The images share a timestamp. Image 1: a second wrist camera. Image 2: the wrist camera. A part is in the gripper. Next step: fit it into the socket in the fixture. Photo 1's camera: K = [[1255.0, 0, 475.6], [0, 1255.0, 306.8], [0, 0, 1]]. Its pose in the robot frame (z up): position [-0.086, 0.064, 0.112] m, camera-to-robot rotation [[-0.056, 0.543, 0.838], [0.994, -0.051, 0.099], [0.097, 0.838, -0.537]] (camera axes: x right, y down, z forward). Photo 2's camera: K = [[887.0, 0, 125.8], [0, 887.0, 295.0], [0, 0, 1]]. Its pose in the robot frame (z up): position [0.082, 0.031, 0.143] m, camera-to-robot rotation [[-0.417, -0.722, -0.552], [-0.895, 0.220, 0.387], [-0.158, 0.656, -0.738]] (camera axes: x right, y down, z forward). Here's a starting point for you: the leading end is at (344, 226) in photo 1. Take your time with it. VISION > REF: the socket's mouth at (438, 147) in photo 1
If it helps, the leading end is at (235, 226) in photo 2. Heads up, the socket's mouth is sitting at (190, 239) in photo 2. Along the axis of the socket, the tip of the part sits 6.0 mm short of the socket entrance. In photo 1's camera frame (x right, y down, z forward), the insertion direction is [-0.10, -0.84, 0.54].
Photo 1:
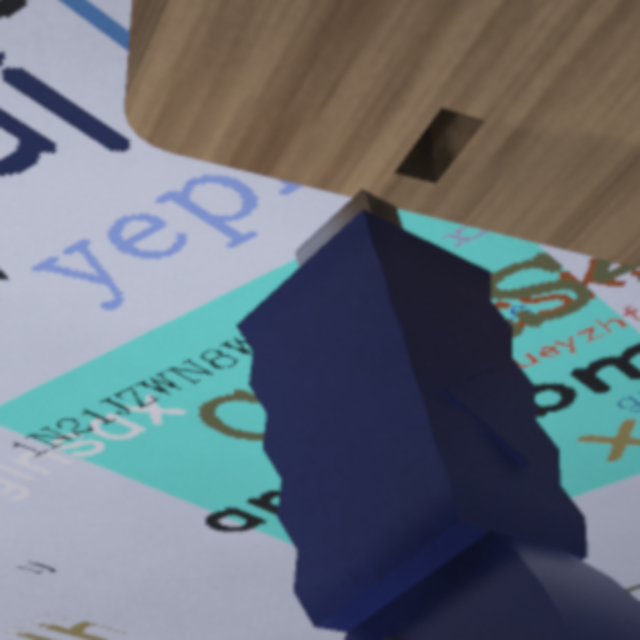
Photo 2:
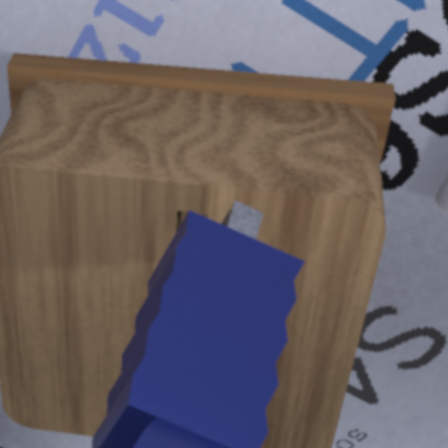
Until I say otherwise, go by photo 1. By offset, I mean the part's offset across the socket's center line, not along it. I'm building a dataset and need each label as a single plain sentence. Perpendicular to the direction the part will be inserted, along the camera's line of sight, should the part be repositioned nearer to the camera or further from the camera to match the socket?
It should be repositioned nearer to the camera.

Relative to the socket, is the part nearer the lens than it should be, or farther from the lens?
Farther

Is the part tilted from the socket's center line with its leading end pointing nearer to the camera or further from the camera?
Further

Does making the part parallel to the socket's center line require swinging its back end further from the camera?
Yes

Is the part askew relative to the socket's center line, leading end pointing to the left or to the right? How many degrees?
11° left

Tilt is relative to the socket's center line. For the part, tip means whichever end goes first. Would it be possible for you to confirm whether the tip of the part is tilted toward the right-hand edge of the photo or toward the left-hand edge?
It is tilted toward the left-hand edge.

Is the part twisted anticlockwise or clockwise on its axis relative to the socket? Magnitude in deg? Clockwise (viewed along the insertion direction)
19° clockwise

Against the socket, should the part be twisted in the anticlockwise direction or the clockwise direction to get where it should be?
anticlockwise

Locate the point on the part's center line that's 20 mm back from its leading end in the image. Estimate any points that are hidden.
(394, 393)

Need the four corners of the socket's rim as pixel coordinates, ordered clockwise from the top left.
(441, 107), (485, 120), (436, 184), (393, 172)

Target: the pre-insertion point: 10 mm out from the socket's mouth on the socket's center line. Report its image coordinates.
(447, 230)

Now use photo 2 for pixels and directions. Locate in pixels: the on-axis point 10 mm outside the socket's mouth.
(183, 280)

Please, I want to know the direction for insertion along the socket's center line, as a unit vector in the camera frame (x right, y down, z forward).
[0.16, -0.66, 0.74]

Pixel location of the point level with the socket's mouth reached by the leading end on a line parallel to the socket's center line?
(238, 202)

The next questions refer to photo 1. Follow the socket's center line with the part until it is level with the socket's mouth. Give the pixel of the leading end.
(342, 178)

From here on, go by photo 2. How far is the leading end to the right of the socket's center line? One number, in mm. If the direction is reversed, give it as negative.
6.4

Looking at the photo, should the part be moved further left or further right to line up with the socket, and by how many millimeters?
Further left, 6.4 mm
